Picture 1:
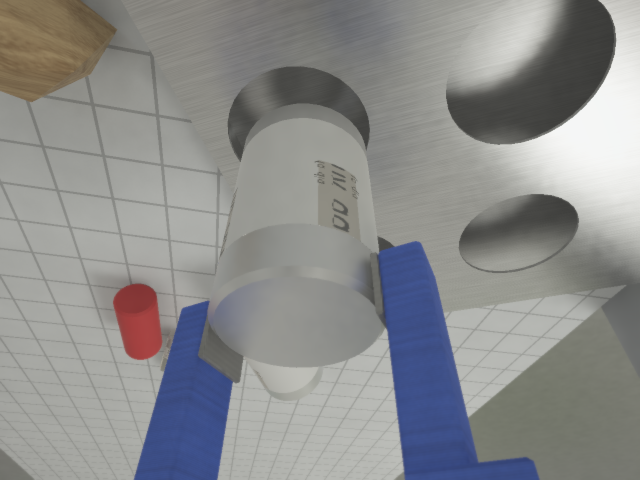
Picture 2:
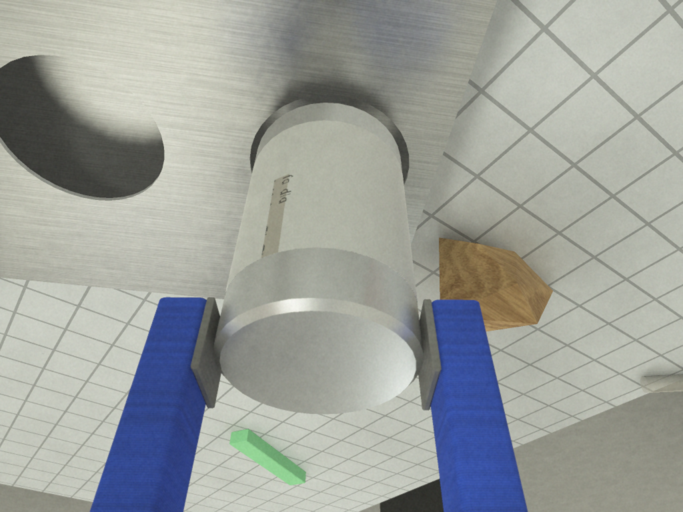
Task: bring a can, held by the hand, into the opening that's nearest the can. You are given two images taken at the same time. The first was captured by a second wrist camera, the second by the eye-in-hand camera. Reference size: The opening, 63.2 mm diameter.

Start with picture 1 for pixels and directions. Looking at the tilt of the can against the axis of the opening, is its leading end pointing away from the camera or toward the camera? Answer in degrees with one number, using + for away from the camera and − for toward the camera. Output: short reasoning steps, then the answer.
Leading end at (305, 157)
50 mm back along its center line: (301, 238)
If it were straight, that would be at (301, 238)
The difference has a component of 0.2 px toward the camera
At about 1.91 px/mm, that's 0.2 / 1.91 = 0.1 mm
Its back end leans asin(0.1 / 50) = 0° that way
Answer: 0

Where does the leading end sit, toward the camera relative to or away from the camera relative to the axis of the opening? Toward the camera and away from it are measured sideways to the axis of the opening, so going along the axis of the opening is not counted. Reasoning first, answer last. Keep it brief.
Picture 1: leading end at (305, 157), opening at (299, 136)
Picture 2: leading end at (328, 164), opening at (329, 168)
Let g be the gap along the axis, d the offset away from picture 1's camera, and s the offset to the right in picture 1
s ≈ 3.4 mm
In picture 1 it looks 8.9 mm out along the axis: 0.54 g + 0.84 d - 0.01 s = 8.9
In picture 2 it looks -1.2 mm out along the axis: 0.59 g - 0.72 d - 0.36 s = -1.2
Solving: g = 7.3 mm, d = 5.9 mm
Answer: Away
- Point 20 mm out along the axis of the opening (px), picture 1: (297, 162)
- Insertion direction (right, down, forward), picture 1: [0.00, -0.72, 0.69]
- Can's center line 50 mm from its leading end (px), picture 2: (323, 261)
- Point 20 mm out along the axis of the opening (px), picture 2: (328, 200)
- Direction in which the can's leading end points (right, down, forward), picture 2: [0.01, -0.73, 0.69]
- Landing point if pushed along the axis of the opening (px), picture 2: (329, 153)
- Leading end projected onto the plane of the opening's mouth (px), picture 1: (305, 148)
